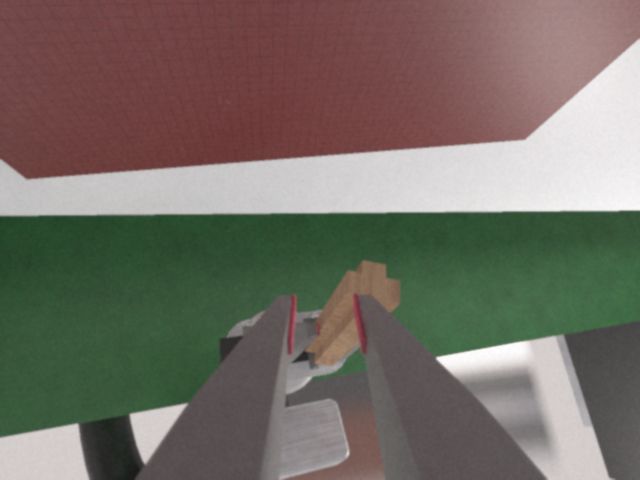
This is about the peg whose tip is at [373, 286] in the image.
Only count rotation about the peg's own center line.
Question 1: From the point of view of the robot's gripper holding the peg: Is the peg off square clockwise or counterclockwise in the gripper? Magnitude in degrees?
counterclockwise, 18°
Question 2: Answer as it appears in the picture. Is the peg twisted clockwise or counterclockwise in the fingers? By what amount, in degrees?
clockwise, 18°
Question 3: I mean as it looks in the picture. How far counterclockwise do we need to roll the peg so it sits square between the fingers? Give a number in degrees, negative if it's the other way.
18
